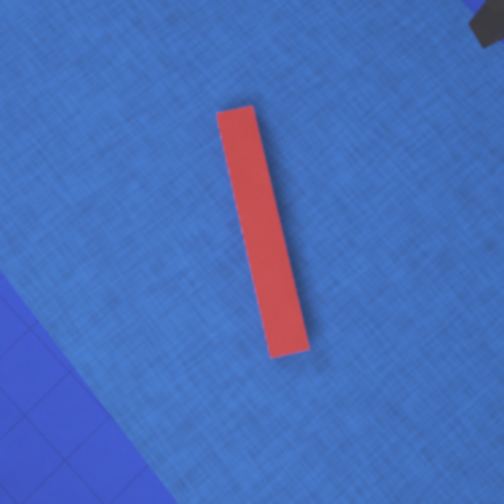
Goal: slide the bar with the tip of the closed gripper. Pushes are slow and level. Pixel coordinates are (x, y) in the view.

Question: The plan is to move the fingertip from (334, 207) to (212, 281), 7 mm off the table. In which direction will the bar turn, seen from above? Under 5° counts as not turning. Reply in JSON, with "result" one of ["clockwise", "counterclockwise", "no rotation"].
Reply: {"result": "clockwise"}
